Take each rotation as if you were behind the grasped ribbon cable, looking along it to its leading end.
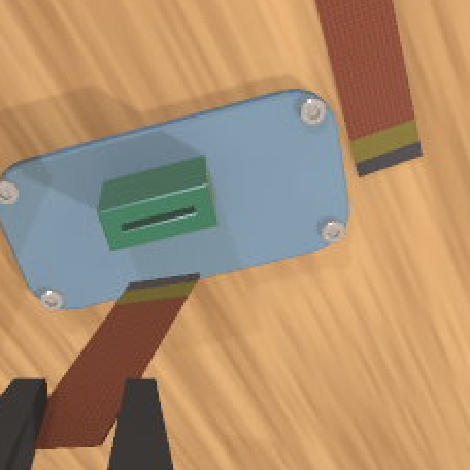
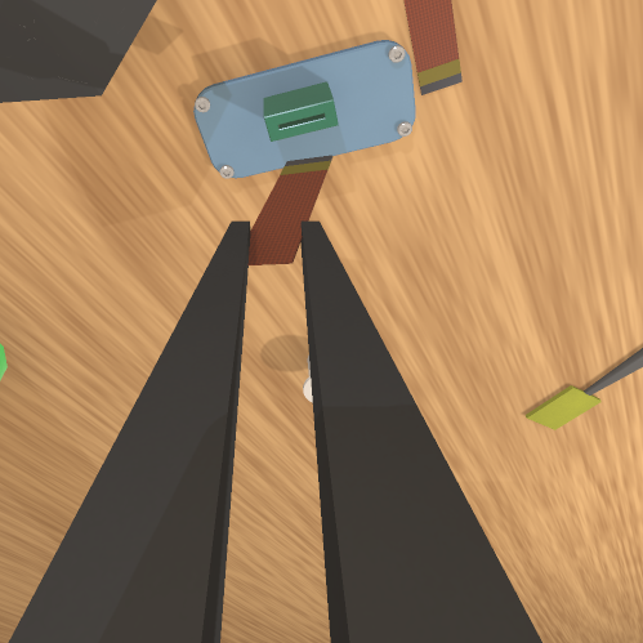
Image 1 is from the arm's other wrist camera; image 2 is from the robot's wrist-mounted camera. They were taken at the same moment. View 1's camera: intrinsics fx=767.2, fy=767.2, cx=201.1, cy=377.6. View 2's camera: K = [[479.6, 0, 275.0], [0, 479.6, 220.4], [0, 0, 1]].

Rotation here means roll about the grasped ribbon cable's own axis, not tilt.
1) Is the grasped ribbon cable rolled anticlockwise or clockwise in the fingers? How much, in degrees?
16 deg anticlockwise

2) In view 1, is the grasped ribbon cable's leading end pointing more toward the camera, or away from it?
Away

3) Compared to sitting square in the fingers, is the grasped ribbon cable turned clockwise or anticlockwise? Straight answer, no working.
Anticlockwise

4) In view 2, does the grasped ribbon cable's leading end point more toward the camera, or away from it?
Away
